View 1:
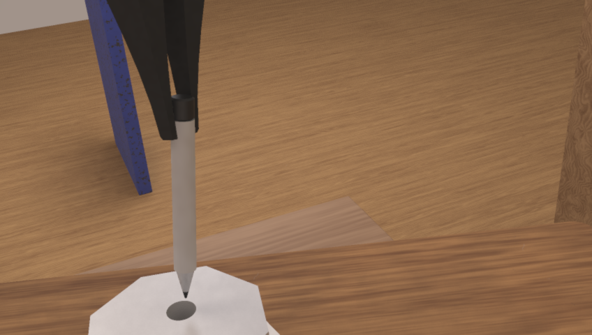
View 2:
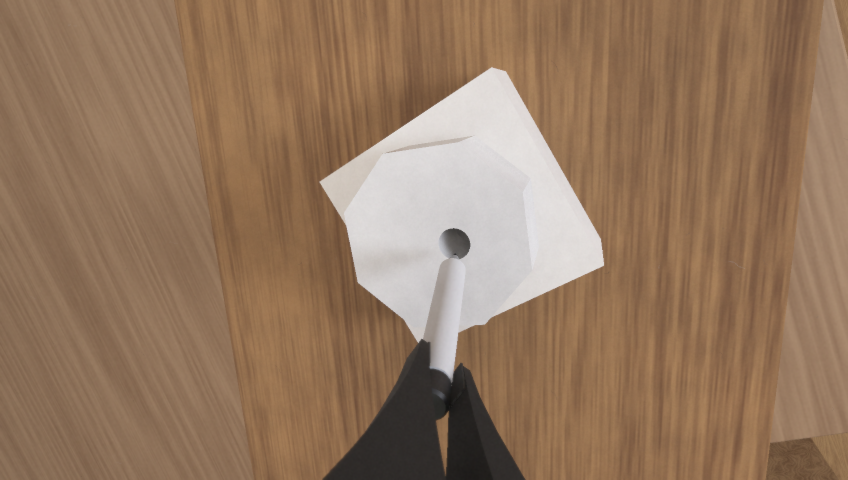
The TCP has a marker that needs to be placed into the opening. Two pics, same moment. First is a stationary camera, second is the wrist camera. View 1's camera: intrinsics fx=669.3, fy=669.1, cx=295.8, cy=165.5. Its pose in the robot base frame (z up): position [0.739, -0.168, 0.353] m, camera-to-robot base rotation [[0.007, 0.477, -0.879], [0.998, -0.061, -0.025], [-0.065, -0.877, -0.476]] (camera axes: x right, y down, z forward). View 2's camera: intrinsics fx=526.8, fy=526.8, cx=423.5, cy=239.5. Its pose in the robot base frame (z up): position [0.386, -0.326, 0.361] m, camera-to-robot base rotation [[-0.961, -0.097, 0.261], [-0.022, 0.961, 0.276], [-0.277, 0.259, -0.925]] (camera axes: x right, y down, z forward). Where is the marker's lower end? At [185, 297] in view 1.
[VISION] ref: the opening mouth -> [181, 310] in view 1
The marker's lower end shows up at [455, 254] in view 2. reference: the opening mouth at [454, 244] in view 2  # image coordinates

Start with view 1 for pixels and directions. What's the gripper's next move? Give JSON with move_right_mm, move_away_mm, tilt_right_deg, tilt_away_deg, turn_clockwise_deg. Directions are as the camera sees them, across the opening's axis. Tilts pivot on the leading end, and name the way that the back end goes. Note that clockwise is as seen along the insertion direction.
{"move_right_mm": -3.8, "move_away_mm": -1.3, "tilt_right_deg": -8, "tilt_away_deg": -7, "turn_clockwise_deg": 0}
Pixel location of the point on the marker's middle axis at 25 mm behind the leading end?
[185, 258]
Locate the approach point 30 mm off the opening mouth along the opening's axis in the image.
[173, 268]
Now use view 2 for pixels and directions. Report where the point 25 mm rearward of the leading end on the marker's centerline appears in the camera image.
[451, 275]
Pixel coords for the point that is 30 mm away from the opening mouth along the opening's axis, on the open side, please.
[439, 261]
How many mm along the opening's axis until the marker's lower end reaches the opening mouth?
7 mm
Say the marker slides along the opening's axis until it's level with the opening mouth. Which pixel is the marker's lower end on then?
[458, 250]
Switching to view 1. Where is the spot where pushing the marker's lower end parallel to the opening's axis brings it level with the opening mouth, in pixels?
[187, 307]
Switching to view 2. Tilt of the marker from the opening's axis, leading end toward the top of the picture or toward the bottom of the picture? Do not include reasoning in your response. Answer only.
Up
